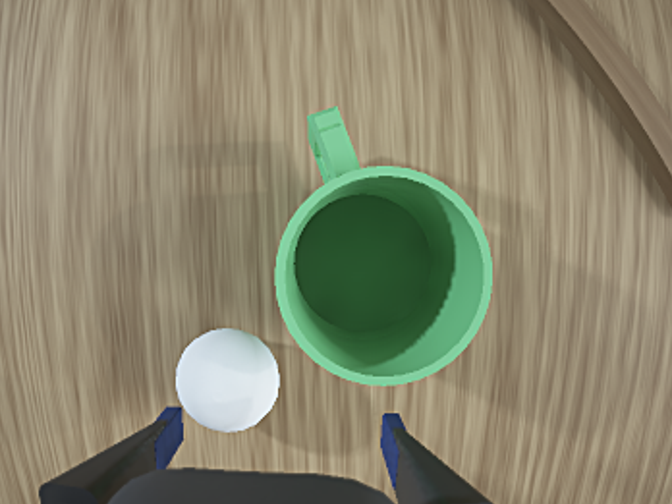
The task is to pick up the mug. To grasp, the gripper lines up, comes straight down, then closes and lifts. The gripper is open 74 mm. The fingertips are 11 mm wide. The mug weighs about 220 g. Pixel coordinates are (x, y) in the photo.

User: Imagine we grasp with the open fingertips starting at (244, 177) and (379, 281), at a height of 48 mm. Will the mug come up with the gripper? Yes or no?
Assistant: Yes
